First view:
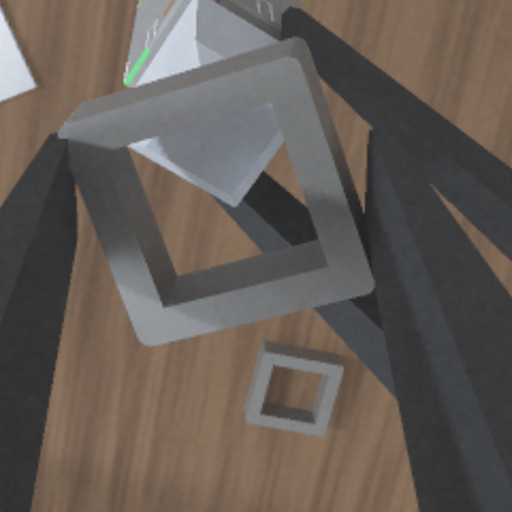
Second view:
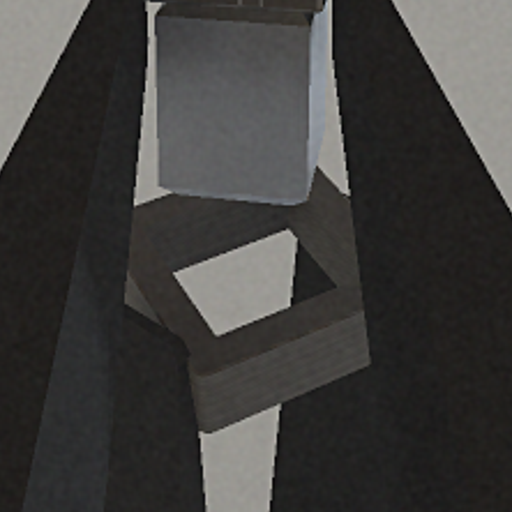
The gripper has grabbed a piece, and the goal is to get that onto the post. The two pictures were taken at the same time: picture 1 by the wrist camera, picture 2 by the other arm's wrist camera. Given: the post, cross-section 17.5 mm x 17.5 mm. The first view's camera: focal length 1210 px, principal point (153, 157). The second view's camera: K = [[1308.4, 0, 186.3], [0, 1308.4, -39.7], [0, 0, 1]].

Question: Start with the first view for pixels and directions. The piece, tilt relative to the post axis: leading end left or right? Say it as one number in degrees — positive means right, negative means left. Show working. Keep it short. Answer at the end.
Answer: Leading end at (226, 181)
10 mm back along its center line: (214, 211)
If it were straight, that would be at (227, 218)
The difference has a component of 12.9 px left
At about 8.5 px/mm, that's 12.9 / 8.5 = 1.5 mm
Its rear end leans asin(1.5 / 10) = 9° that way, so its leading end points right
Final answer: 9
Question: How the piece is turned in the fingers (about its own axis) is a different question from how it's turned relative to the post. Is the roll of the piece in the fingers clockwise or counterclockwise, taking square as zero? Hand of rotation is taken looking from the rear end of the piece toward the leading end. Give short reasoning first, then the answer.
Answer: Across its leading end, its midline runs from (116, 212) to (343, 149)
Square in the fingers, that would run from (109, 176) to (348, 187)
So it's rolled about 19° counterclockwise
Final answer: Counterclockwise
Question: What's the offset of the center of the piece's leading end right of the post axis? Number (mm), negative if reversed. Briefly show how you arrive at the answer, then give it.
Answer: Leading end at (226, 181), post at (216, 132)
Gap along the axis ≈ 9.2 mm
Pushed straight on, it lands at (225, 151)
Its miss has a component of 9.4 px right
Scale that way ≈ 7.6 px/mm
Offset = 9.4 / 7.6 = 1.2 mm
Final answer: 1.2
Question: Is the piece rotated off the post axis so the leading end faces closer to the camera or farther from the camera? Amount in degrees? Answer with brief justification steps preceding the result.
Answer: Leading end at (226, 181)
10 mm back along its center line: (214, 211)
If it were straight, that would be at (227, 218)
The difference has a component of 6.4 px closer to the camera
At about 7.56 px/mm, that's 6.4 / 7.56 = 0.8 mm
Its rear end leans asin(0.8 / 10) = 5° that way, so its leading end points farther from the camera
Final answer: Farther, 5 degrees
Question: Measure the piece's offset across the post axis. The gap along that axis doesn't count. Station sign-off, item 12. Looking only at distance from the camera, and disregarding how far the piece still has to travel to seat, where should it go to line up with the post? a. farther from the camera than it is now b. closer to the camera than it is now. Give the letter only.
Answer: b
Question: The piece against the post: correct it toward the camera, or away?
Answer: toward the camera
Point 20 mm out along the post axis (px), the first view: (216, 200)
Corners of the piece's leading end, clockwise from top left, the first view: (74, 104), (304, 33), (379, 259), (157, 314)
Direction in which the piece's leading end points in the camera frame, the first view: [0.20, -0.33, 0.92]
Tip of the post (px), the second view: (244, 172)
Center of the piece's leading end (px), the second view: (254, 249)
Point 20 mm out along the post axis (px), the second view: (244, 310)
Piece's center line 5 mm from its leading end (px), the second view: (255, 279)
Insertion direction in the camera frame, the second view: [-0.01, -0.94, -0.34]
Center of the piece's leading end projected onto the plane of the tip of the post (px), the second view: (254, 183)
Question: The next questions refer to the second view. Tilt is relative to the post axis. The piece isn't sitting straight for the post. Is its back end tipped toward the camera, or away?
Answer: Away
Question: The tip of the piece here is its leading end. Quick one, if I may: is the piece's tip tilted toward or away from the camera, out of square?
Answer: Toward
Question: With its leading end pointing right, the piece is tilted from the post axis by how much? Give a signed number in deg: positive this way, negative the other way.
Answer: -2
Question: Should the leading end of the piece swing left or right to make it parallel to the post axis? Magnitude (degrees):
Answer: Right, 2 degrees
